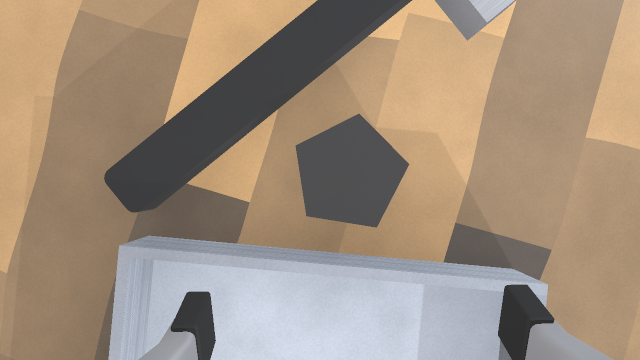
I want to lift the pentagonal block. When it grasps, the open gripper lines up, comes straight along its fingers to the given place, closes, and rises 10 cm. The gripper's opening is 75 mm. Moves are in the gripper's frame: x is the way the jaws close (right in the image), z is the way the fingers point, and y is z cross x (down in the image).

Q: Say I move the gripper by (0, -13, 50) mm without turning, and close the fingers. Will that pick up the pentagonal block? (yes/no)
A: no
